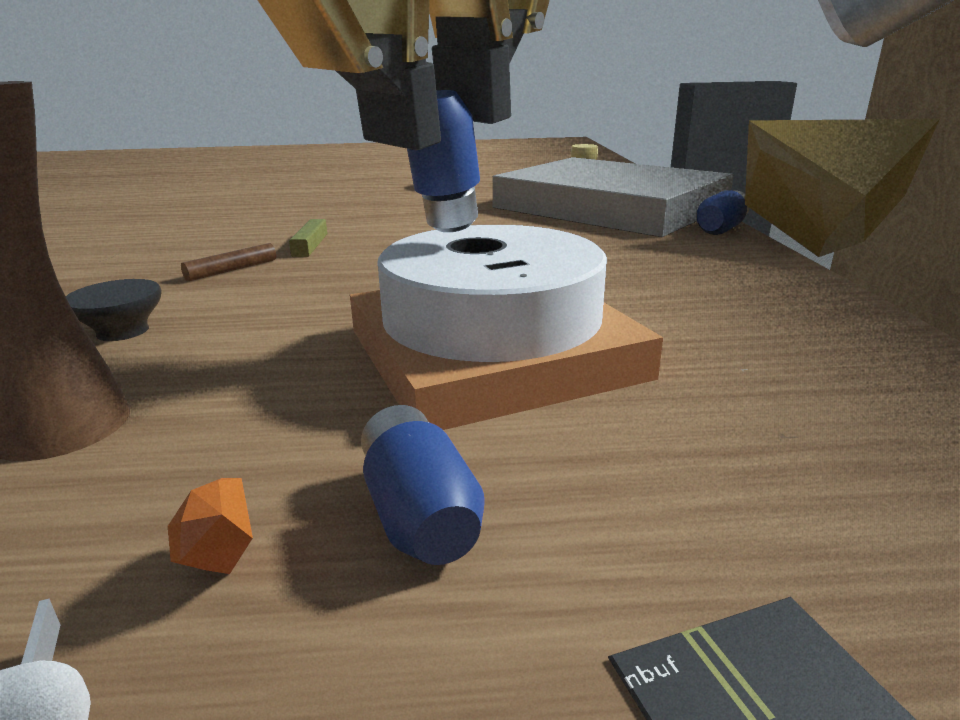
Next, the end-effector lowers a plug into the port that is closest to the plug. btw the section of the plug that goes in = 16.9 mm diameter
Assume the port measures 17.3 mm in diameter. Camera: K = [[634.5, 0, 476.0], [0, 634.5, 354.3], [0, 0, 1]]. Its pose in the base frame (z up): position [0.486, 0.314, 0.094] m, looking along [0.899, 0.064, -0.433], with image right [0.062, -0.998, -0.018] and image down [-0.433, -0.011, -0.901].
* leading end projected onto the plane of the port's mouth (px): (454, 245)
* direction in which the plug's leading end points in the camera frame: [0.12, 0.82, 0.56]
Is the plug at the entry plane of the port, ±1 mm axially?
no
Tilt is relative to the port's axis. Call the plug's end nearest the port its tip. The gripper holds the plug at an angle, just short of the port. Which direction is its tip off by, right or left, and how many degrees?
Right, 6 degrees
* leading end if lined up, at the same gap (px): (476, 225)
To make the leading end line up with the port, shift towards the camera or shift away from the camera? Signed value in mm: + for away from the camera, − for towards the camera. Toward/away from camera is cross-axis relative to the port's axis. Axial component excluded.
-0.7
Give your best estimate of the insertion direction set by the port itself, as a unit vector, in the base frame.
[0.00, 0.00, -1.00]
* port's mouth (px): (476, 245)
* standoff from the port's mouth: 6.8 mm
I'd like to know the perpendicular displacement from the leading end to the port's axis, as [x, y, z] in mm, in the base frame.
[0.0, -7.4, 0.0]
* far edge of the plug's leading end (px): (453, 218)
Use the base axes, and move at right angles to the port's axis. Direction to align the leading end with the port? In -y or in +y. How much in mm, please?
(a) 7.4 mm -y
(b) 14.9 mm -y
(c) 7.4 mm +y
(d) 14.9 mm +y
a
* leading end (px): (453, 225)
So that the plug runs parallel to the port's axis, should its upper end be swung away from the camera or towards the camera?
away
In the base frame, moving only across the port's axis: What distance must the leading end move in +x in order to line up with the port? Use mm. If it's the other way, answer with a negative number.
0.0
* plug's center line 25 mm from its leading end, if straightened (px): (450, 145)
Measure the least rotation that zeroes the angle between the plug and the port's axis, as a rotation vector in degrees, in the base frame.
[6, 9, 0]
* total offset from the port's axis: 7.4 mm
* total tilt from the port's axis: 10°
